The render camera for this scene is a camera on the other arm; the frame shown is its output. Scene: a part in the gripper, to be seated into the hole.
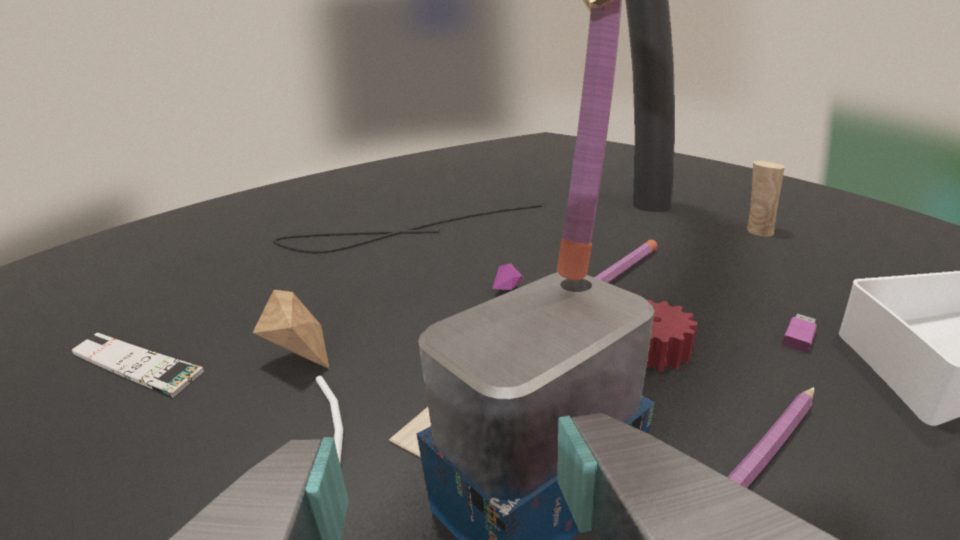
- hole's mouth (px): [576, 284]
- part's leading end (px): [571, 275]
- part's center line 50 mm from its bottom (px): [593, 123]
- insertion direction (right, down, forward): [0.05, 0.91, 0.41]
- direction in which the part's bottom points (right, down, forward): [-0.09, 0.93, 0.34]

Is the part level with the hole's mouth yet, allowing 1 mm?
no
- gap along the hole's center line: 4.9 mm
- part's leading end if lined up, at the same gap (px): [576, 271]
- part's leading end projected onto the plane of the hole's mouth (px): [570, 288]

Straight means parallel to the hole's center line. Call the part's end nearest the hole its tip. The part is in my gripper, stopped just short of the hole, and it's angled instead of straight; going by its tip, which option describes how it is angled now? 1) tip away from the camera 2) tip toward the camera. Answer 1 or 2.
2

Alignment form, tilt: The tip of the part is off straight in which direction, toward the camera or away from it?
The tip is off straight by 5.3° toward the camera.

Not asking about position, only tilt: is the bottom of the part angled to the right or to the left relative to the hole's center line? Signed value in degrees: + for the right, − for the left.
-7.4

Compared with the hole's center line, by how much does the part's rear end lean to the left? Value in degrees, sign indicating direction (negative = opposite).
-7.4

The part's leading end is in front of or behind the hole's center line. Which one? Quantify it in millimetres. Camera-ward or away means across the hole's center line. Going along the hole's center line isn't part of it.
in front, 3.3 mm
